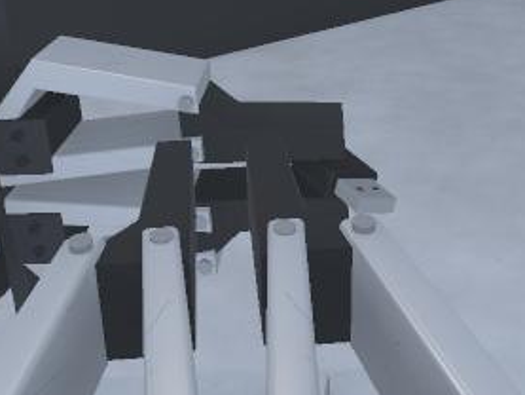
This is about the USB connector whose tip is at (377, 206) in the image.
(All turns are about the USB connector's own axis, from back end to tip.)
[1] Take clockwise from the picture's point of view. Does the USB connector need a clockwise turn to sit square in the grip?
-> no

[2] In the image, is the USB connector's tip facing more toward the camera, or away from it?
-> toward
